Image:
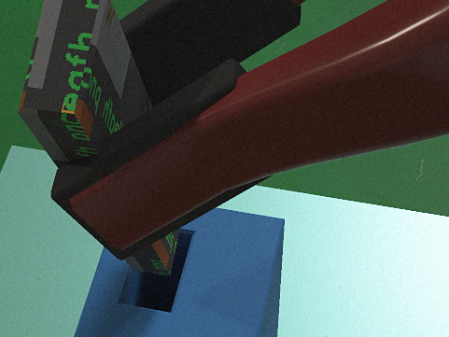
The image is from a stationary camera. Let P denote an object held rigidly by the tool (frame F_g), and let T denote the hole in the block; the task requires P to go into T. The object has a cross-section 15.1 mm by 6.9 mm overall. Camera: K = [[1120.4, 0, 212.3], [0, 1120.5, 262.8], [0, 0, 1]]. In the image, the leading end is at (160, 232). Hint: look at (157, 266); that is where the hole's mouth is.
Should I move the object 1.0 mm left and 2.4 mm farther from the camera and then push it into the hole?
No. That move goes the wrong way. Swing the object's upper end 6° right and 21° farther from the camera, pivoting on its leading end. Move the object 1.0 mm left and 2.4 mm closer to the camera. Then push it straight in.
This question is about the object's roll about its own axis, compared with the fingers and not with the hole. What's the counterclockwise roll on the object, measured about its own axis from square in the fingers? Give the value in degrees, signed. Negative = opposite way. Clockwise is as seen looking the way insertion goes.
-10
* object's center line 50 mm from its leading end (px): (110, 139)
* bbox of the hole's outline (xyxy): [121, 224, 192, 310]
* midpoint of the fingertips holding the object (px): (104, 144)
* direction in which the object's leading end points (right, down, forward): [0.09, 0.22, 0.97]
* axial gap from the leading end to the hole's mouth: 7.1 mm
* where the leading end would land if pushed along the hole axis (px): (162, 255)
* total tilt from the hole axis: 21°
